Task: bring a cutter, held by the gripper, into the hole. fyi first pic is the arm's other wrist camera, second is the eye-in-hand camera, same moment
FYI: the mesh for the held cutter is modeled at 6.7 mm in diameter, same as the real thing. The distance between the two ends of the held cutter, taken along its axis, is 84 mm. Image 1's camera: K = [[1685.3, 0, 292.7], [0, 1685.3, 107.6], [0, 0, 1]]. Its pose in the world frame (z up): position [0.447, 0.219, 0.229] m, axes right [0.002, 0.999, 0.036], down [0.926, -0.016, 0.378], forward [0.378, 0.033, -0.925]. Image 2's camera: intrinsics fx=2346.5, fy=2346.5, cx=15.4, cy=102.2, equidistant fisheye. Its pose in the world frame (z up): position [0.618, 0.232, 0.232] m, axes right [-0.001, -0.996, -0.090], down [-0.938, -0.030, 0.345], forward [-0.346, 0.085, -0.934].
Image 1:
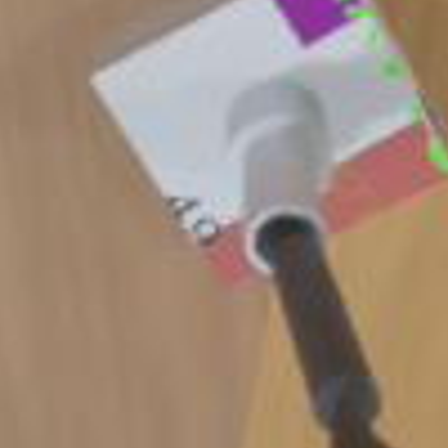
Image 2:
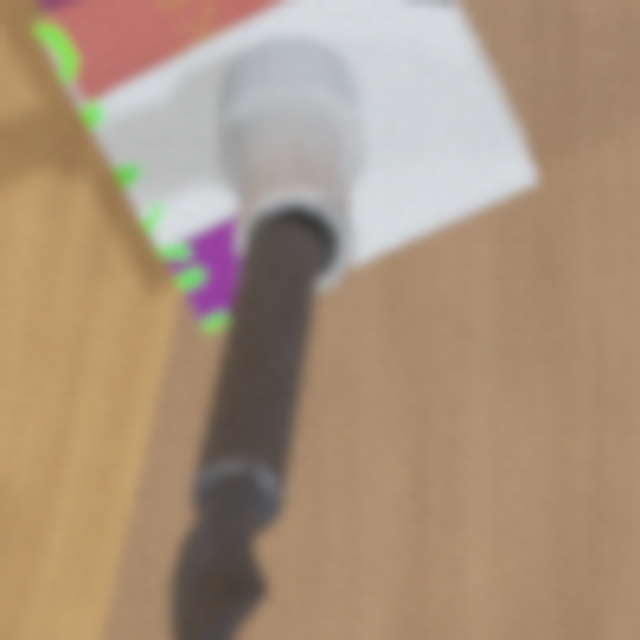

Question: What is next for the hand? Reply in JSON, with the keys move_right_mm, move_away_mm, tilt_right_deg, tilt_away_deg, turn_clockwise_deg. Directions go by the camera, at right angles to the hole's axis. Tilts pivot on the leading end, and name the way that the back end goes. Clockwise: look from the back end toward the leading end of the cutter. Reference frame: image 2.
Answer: {"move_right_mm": 1.2, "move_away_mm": 0.8, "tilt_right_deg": 6, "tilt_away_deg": -4, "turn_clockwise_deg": 0}
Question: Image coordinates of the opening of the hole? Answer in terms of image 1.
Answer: (284, 241)
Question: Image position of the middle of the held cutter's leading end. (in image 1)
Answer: (296, 258)
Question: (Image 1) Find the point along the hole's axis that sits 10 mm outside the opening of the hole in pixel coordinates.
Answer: (287, 281)
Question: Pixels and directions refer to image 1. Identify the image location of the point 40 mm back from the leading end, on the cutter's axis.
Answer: (352, 420)
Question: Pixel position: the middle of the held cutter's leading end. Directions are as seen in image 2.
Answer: (282, 252)
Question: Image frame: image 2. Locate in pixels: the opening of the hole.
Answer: (296, 246)
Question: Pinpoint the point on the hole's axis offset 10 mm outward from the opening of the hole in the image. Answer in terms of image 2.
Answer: (299, 295)
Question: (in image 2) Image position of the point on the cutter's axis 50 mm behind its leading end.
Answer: (215, 610)
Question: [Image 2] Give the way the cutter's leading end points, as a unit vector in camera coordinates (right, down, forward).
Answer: [0.19, -0.41, 0.89]
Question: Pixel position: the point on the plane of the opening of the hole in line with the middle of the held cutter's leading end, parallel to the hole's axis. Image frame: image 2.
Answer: (282, 238)
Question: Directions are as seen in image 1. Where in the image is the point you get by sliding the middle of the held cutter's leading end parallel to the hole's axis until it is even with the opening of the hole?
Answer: (295, 246)
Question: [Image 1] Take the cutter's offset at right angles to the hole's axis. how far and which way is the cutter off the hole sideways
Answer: 1.2 mm right
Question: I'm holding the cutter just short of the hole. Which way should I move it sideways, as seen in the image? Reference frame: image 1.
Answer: Left.
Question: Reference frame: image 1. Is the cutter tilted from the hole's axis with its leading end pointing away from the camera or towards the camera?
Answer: Away
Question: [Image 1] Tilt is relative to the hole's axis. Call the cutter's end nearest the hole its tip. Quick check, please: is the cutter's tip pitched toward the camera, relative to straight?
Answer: No
